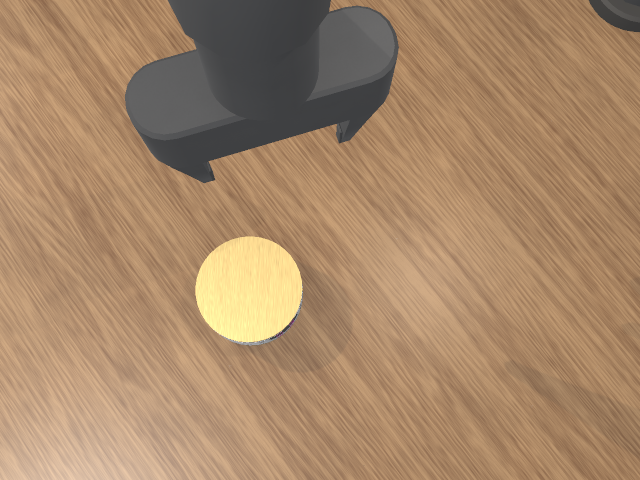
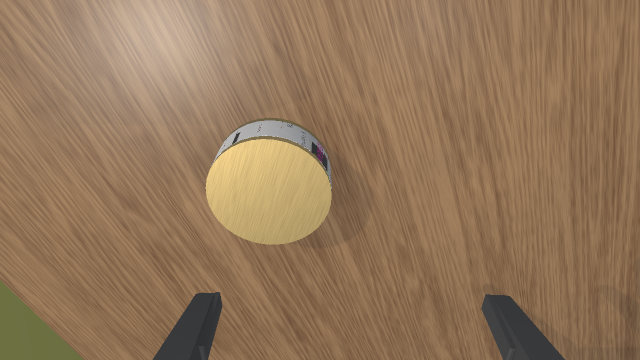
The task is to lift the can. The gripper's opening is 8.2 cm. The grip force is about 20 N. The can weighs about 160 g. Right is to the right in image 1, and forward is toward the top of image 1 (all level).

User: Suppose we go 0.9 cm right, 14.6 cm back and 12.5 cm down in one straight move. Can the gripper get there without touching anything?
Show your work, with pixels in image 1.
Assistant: Path of the gripper's tip: (276, 157) to (293, 393)
Height above the table: 17.3 cm to 4.8 cm
Nothing is in the way.
Answer: Yes
